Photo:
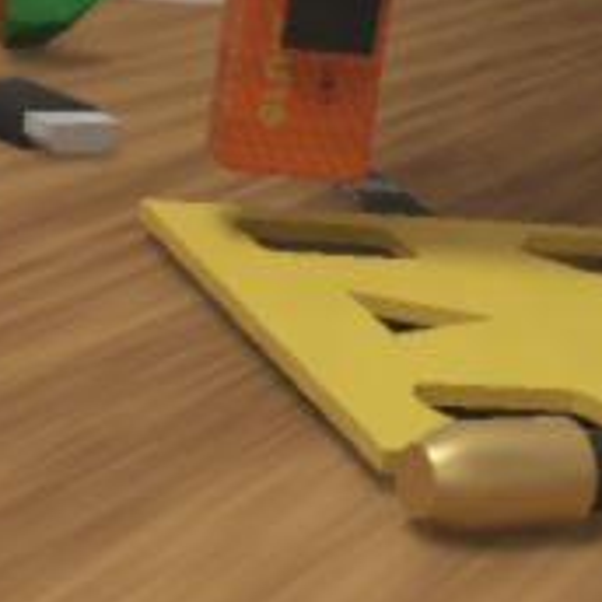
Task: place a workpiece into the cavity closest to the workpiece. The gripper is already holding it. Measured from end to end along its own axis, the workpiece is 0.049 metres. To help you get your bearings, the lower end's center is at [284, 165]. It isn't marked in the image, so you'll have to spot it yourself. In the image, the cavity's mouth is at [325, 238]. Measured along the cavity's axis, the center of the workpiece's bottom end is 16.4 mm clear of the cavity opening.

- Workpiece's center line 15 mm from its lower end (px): [293, 99]
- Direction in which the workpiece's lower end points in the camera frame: [-0.13, 0.98, 0.17]
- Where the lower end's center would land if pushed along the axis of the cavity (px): [274, 235]
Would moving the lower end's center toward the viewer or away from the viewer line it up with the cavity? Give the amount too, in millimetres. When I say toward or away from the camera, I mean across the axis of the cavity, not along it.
Hard to tell from this view: probably between 9.0 mm toward and 6.0 mm away. I'd look again from closer, or from another side.
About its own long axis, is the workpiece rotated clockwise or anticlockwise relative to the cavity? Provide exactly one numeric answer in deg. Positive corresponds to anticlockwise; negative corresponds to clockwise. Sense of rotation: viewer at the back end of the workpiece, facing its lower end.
-4
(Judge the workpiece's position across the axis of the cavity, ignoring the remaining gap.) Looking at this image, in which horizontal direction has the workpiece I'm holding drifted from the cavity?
To the left.
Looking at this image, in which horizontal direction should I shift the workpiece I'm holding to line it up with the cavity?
To the right.
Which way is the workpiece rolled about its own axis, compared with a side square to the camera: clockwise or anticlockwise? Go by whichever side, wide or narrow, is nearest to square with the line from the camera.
Anticlockwise
